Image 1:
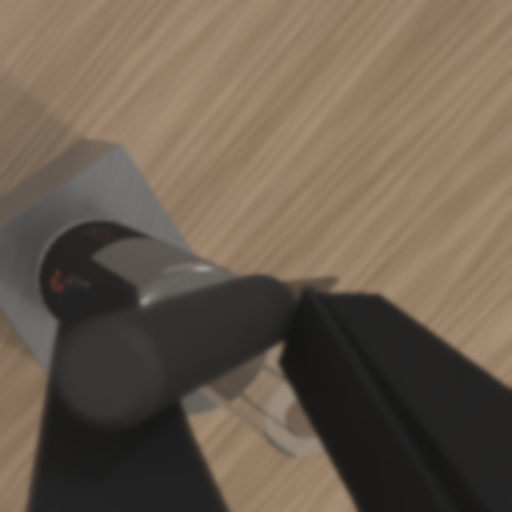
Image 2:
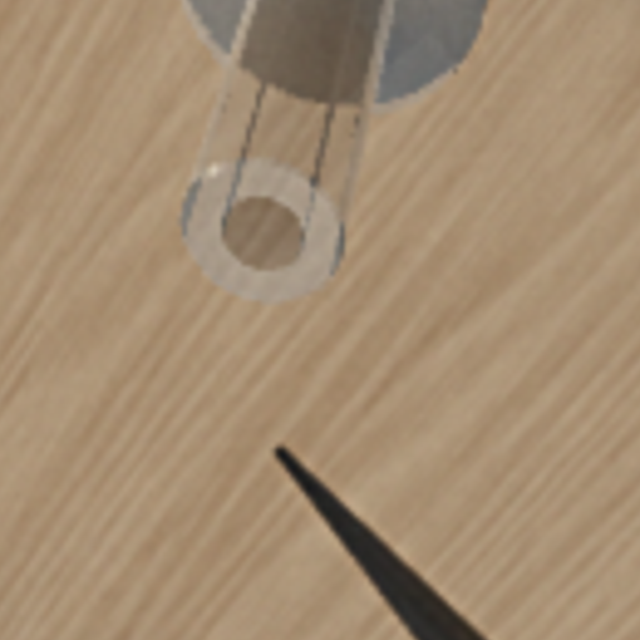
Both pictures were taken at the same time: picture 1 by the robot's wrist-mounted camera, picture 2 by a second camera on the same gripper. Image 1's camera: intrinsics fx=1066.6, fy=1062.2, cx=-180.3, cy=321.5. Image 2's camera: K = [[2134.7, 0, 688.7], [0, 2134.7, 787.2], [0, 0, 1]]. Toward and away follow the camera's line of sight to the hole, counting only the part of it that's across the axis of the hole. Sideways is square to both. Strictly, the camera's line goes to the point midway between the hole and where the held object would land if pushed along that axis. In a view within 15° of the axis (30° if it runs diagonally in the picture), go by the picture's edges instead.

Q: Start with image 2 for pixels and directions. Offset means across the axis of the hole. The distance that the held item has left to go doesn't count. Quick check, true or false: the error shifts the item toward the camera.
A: False
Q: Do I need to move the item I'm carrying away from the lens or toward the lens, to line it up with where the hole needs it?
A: I need to move it toward the lens.
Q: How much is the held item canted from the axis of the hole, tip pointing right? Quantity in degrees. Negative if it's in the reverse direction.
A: -34
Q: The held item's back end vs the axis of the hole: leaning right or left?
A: right
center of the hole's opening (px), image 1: (307, 417)
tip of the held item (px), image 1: (334, 280)
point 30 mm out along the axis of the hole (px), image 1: (409, 484)
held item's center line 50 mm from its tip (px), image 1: (254, 312)
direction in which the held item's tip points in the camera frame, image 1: [0.57, -0.11, 0.81]
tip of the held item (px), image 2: (279, 450)
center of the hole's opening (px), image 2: (262, 233)
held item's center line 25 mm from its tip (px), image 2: (415, 603)
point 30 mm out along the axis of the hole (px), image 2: (209, 439)
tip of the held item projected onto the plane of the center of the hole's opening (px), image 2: (280, 447)
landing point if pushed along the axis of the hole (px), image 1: (332, 279)
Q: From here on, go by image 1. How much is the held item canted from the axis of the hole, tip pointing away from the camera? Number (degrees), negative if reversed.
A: 33
